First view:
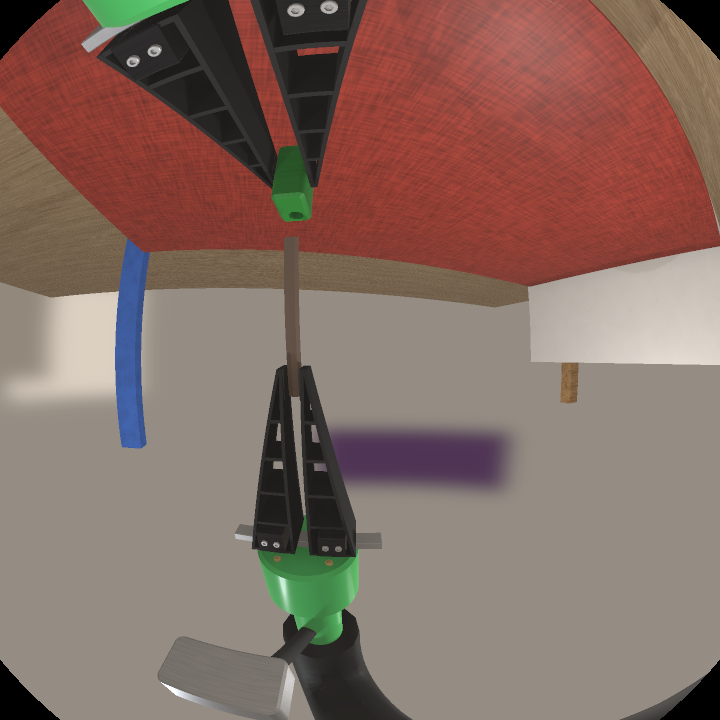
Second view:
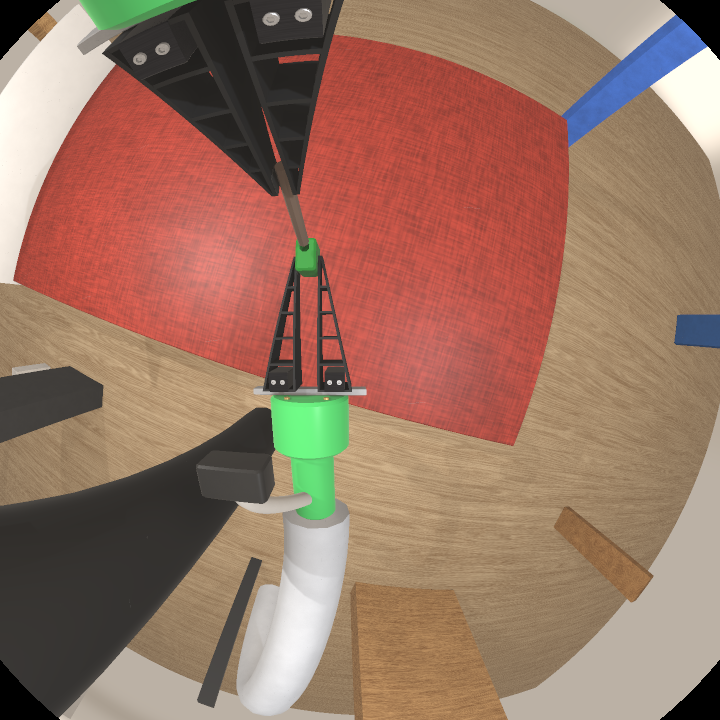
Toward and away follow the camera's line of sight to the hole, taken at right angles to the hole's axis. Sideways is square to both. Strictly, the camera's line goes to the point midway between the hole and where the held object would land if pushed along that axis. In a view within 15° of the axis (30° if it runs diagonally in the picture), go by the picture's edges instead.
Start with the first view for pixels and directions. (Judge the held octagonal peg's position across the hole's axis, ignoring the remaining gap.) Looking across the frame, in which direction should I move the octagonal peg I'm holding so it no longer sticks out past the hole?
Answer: To the right.
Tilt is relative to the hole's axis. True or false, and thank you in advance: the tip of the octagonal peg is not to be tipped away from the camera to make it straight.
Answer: False
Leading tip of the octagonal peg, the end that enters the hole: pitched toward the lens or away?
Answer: Toward the lens
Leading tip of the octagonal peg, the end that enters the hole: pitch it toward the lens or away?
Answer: Away
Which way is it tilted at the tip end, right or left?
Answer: left
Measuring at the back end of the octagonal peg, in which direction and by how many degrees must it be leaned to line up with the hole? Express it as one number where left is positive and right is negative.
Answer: +4°
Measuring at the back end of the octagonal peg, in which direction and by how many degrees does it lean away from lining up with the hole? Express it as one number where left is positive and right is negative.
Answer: -4°
